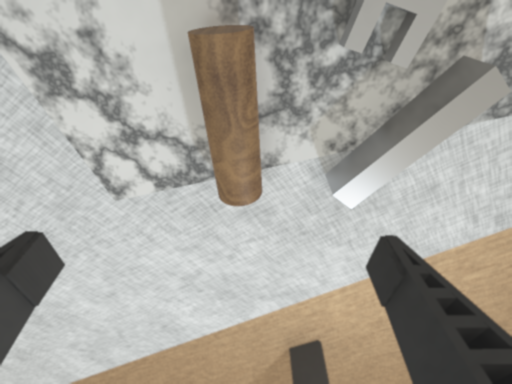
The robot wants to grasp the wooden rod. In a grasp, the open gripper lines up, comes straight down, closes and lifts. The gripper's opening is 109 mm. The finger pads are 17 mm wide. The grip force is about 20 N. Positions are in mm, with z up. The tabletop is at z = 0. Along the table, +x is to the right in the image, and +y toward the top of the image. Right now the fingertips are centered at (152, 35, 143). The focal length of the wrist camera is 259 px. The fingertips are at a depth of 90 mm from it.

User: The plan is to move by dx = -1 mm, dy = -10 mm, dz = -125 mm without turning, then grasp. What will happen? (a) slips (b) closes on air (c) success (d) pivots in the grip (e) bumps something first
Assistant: c

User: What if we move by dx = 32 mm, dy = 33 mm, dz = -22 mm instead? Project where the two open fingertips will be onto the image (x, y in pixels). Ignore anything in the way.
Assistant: (145, 127) and (468, 135)

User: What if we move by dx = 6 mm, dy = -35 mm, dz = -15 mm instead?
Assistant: (122, 271) and (352, 273)
